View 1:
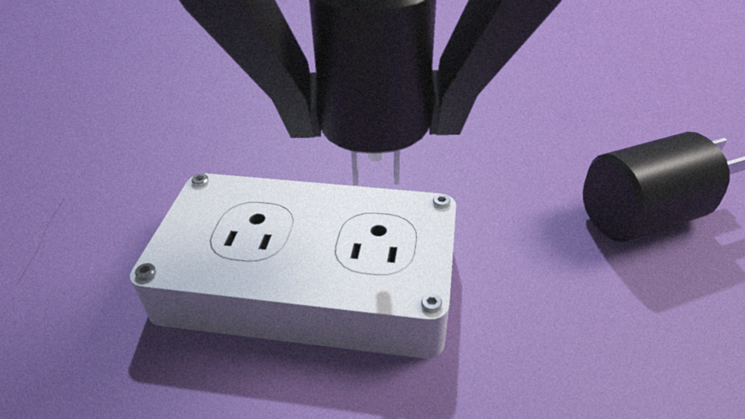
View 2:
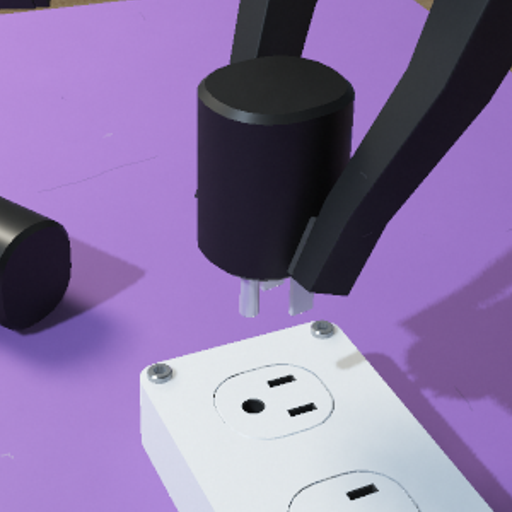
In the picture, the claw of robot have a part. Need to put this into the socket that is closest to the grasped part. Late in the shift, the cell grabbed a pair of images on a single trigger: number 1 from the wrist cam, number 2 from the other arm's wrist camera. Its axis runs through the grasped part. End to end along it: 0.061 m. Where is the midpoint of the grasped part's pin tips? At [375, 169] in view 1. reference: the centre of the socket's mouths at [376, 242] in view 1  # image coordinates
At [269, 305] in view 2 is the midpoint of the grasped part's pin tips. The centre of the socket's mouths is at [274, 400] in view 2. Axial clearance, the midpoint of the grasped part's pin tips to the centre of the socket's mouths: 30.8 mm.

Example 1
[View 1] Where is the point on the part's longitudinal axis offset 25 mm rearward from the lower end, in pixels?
[374, 100]

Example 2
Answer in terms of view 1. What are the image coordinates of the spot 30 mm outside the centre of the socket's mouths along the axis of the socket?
[374, 175]

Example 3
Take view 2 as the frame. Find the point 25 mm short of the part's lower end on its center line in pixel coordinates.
[272, 220]

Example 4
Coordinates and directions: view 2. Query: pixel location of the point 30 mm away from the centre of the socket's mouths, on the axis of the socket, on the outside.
[277, 306]

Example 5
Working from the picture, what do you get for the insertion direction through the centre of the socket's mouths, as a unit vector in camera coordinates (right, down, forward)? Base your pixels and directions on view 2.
[-0.06, 0.88, 0.48]

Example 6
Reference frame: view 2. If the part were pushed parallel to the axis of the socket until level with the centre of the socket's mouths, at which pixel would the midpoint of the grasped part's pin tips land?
[266, 402]

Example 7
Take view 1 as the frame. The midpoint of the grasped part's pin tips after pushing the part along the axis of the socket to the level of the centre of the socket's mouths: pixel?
[377, 237]

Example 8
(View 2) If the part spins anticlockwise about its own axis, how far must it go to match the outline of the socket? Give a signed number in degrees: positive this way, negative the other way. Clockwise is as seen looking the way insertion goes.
-9

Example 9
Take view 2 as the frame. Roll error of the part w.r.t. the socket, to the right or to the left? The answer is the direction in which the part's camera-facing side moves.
right

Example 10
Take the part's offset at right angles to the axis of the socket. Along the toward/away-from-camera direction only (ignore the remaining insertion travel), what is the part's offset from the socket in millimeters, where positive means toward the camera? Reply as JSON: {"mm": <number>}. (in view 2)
{"mm": 1.0}
